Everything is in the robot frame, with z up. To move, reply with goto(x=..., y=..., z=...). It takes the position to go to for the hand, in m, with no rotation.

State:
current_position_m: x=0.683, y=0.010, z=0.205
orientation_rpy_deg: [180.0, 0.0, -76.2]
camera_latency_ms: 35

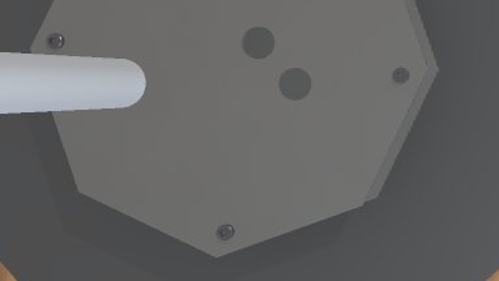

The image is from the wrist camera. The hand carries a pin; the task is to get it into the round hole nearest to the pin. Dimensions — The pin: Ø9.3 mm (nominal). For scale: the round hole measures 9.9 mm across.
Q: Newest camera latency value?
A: 35 ms
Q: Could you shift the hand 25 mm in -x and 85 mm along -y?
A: goto(x=0.658, y=-0.075, z=0.205)
